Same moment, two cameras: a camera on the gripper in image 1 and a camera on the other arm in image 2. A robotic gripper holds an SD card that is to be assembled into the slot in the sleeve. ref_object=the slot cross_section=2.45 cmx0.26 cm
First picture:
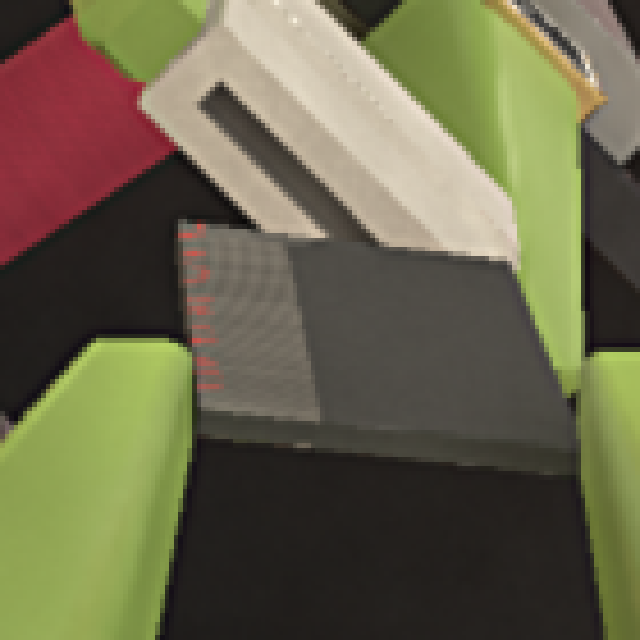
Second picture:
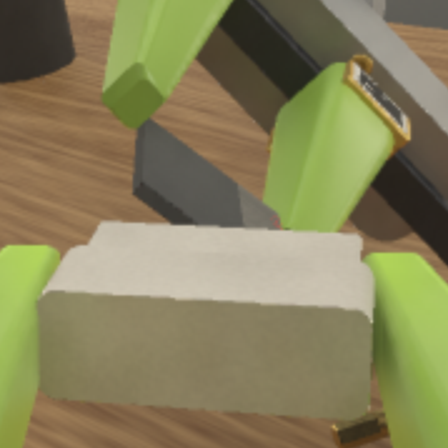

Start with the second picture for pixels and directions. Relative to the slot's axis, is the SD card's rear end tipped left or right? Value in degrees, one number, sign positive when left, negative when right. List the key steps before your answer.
Leading end at (215, 245)
30 mm back along its center line: (208, 173)
If it were straight, that would be at (237, 179)
The difference has a component of 29.4 px left
At about 7.12 px/mm, that's 29.4 / 7.12 = 4.1 mm
Its rear end leans asin(4.1 / 30) = 8° that way, so its leading end points right
Answer: 8
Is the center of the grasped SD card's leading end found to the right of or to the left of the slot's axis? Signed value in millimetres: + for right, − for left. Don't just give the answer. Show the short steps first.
Leading end at (215, 245), slot at (227, 263)
Gap along the axis ≈ 6.3 mm
Pushed straight in, it lands at (209, 262)
Its miss has a component of 17.9 px left
Scale that way ≈ 8.52 px/mm
Offset = 17.9 / 8.52 = 2.1 mm
Answer: -2.1
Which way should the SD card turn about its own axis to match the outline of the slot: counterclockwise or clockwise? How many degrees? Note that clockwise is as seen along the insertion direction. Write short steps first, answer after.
Across its leading end, its midline runs from (137, 188) to (291, 302)
Matched to the slot, that would run from (116, 244) to (313, 246)
So it's rolled about 37° counterclockwise
Answer: 37 degrees clockwise
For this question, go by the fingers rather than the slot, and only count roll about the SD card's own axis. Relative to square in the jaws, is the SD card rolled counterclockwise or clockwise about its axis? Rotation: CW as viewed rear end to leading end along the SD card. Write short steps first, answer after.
Across its leading end, its midline runs from (137, 188) to (291, 302)
Square in the fingers, that would run from (146, 178) to (282, 312)
So it's rolled about 8° clockwise
Answer: clockwise
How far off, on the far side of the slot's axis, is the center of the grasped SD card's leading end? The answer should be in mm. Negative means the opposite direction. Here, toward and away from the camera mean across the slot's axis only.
0.6
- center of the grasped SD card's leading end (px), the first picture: (342, 253)
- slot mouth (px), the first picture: (323, 208)
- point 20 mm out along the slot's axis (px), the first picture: (315, 289)
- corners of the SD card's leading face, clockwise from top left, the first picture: (179, 220), (509, 258), (504, 285), (175, 247)
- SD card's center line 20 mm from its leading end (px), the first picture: (371, 364)
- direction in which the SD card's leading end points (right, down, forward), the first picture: [0.00, -0.31, 0.95]
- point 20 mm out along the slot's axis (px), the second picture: (242, 213)
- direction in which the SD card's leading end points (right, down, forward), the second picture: [-0.05, 0.26, -0.96]
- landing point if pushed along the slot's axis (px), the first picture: (344, 229)
